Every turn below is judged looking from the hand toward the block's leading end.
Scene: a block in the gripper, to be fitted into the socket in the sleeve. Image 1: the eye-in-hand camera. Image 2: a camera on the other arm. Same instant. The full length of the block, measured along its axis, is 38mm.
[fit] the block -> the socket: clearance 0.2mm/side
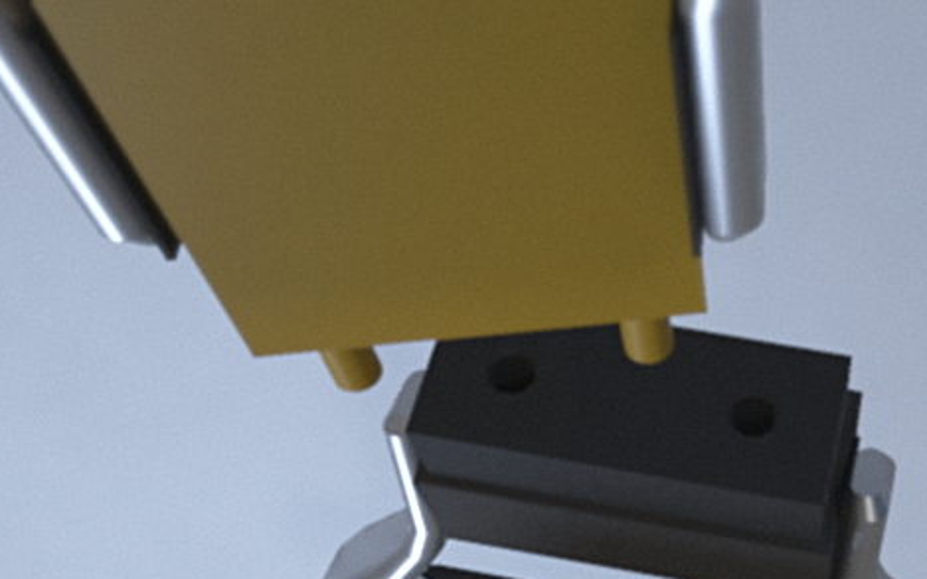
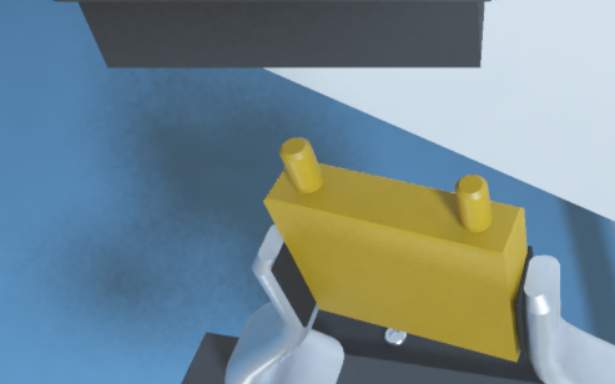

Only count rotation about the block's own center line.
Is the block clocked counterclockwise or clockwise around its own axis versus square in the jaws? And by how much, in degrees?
counterclockwise, 7°
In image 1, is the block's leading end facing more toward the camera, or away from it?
away
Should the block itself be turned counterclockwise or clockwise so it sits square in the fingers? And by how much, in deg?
clockwise, 7°
